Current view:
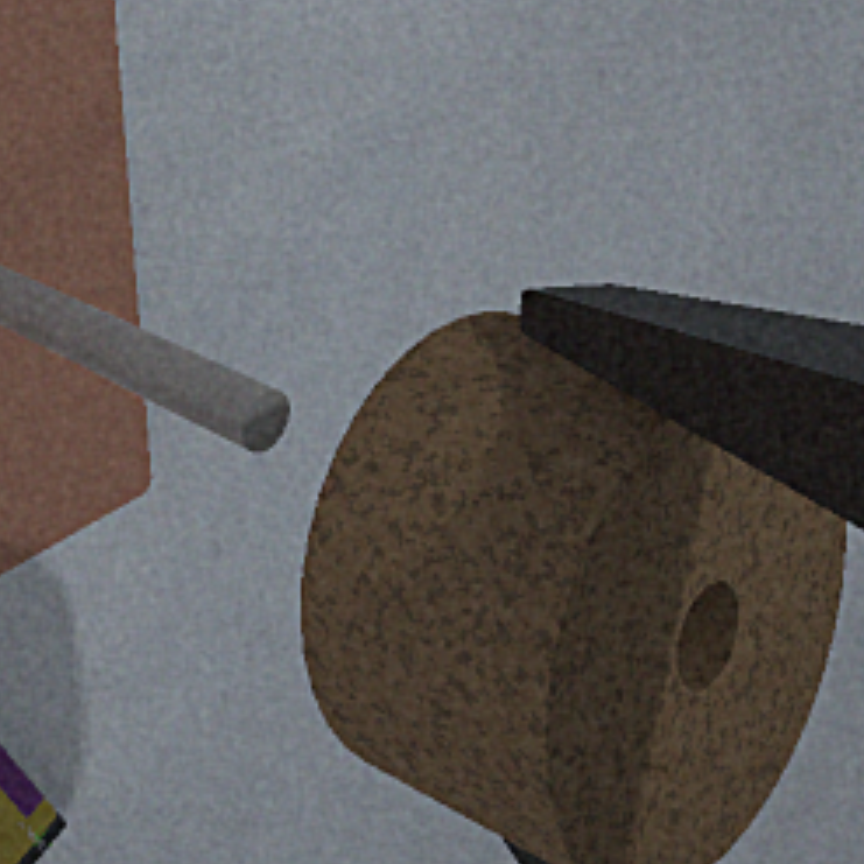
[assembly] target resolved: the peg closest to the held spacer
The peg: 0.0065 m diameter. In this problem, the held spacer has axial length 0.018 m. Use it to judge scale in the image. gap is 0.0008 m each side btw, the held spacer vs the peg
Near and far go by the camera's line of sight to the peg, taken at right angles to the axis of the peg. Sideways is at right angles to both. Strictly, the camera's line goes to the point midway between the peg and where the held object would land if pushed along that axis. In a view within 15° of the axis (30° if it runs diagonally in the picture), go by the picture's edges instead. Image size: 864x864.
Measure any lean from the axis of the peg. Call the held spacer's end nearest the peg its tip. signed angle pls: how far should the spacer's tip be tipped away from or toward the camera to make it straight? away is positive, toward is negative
-2.6°

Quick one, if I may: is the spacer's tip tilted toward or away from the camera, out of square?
Away

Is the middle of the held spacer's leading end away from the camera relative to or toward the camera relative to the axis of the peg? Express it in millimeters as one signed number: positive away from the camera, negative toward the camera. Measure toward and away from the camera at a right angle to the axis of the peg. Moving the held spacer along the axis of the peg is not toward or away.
-0.4

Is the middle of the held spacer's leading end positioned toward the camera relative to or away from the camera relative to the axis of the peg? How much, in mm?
0.4 mm toward

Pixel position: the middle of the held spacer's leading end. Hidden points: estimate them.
(455, 541)

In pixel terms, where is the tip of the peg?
(266, 421)

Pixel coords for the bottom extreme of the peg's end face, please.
(251, 451)

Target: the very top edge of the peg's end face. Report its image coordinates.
(281, 391)

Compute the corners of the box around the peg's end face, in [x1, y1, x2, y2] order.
[242, 389, 289, 453]

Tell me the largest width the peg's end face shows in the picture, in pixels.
68

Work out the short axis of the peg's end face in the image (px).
41

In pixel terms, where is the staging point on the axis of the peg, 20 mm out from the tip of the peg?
(472, 519)

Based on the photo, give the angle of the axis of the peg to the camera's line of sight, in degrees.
57.1

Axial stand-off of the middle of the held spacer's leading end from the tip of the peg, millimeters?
19.8 mm

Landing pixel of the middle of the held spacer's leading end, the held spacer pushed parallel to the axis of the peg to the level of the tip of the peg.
(253, 441)

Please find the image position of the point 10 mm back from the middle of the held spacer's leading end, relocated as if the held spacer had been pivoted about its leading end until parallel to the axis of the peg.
(582, 603)

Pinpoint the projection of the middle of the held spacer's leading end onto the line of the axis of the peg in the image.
(469, 518)
